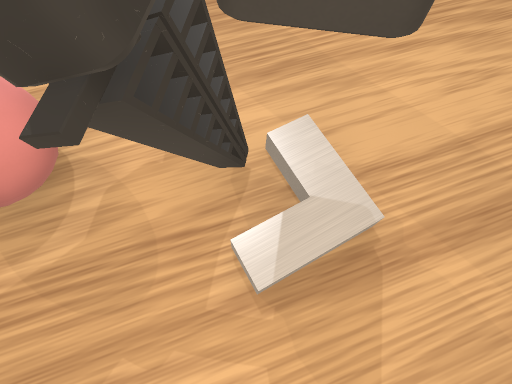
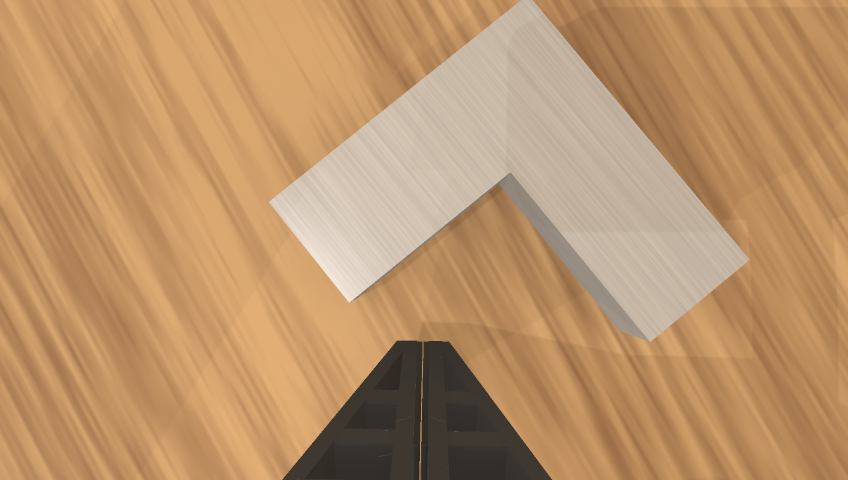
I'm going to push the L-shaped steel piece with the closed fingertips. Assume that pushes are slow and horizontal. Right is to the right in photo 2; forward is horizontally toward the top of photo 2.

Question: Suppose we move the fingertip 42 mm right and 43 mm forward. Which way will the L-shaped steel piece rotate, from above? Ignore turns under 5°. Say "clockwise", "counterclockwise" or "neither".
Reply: counterclockwise

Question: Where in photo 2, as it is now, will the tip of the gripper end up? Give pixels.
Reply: [611, 175]
